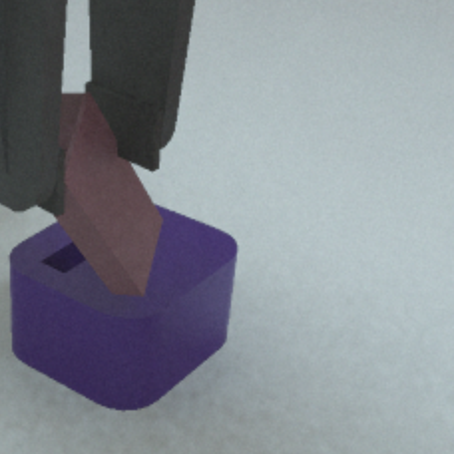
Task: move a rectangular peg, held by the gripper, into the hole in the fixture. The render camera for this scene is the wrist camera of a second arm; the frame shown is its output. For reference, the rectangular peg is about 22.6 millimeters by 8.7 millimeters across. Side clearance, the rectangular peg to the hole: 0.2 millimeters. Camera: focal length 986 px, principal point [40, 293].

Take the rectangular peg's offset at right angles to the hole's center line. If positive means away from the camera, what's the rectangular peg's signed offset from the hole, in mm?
-20.8 mm
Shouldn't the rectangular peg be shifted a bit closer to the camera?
No
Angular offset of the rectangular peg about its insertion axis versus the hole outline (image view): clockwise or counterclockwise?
counterclockwise
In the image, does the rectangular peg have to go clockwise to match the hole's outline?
Yes.
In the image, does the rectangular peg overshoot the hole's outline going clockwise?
No.
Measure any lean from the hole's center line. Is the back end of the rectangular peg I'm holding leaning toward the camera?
Yes.
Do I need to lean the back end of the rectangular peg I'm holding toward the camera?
No.
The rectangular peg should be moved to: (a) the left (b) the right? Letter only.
a
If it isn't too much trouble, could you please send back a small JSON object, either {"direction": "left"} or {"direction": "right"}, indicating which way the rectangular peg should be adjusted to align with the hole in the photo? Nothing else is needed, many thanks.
{"direction": "left"}
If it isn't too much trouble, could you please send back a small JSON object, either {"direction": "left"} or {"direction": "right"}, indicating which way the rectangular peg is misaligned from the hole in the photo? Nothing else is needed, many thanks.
{"direction": "right"}
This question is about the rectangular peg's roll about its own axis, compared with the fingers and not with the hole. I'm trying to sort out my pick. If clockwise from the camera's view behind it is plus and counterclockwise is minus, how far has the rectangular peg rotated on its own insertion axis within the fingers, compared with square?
-27°
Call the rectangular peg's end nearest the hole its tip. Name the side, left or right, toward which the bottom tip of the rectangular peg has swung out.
right
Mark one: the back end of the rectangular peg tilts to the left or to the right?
left
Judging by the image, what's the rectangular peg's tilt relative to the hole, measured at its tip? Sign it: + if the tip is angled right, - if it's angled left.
20°
